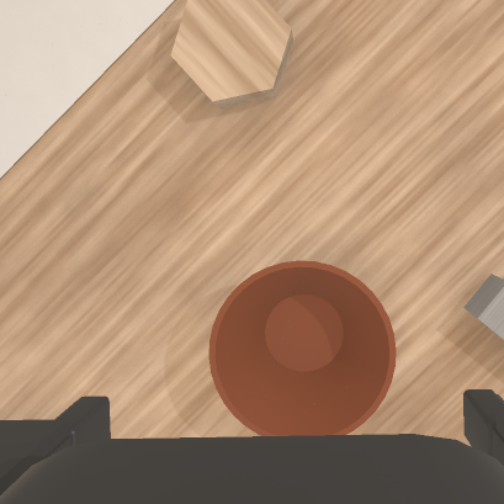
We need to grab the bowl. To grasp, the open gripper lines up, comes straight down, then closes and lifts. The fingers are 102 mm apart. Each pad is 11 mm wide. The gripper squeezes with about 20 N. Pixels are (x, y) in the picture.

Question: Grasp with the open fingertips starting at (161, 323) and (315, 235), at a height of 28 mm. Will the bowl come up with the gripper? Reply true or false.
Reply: false
